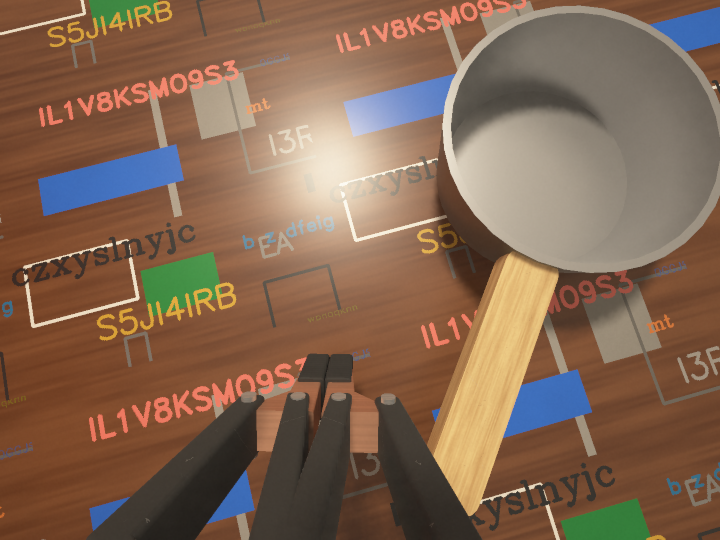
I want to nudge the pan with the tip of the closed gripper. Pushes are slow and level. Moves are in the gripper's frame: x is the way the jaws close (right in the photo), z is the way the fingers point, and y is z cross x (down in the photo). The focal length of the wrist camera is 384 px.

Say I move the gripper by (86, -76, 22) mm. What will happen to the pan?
It slides along with almost no turn.
